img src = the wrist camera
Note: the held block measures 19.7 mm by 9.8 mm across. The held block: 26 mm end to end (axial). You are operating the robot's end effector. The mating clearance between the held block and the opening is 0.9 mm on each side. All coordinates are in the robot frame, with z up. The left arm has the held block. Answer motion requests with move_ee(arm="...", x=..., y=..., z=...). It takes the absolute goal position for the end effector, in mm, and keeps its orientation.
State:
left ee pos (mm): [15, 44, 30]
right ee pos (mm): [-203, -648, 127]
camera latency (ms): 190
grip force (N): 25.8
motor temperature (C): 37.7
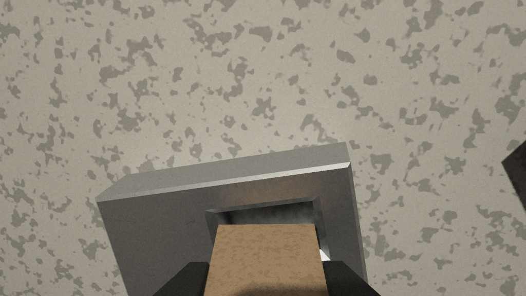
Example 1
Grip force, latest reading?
25.8 N
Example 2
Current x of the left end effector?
15 mm
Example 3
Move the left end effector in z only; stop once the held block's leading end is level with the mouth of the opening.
move_ee(arm="left", x=15, y=44, z=28)
